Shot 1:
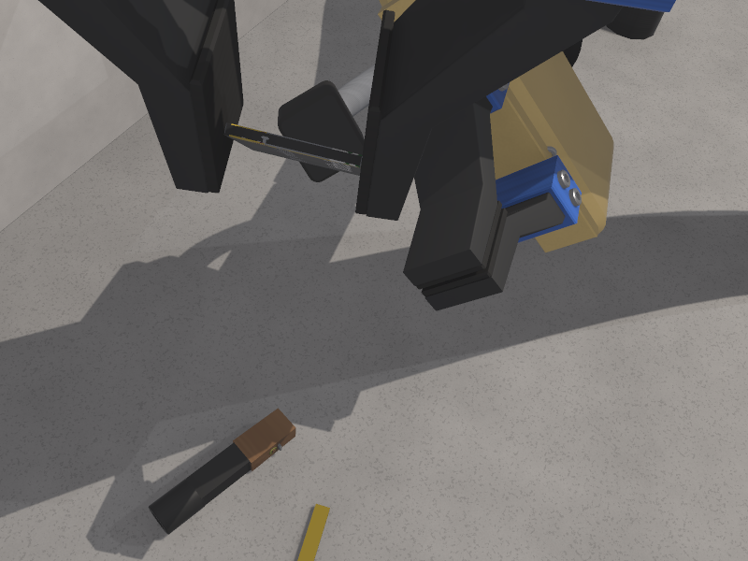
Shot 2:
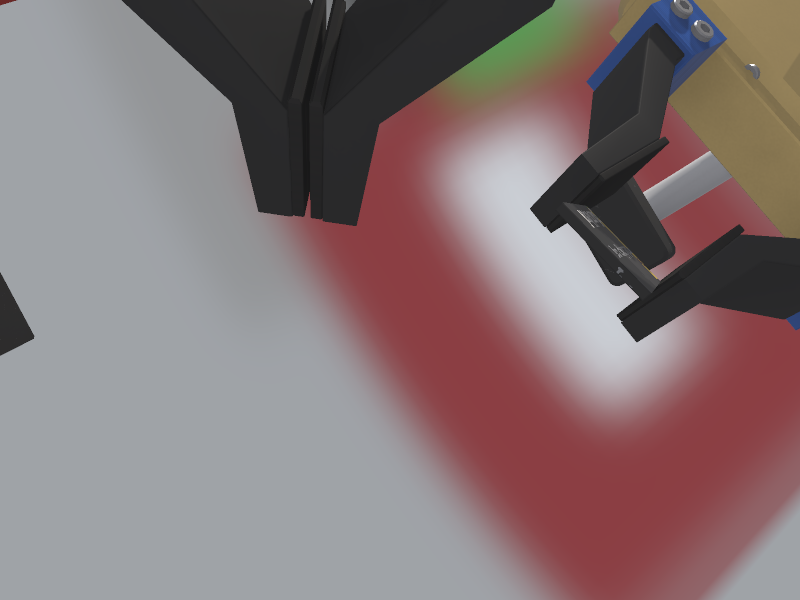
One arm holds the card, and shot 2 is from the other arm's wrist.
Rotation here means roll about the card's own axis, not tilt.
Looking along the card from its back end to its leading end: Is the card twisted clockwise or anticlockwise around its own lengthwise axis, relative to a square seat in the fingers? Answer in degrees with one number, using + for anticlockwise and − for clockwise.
-5
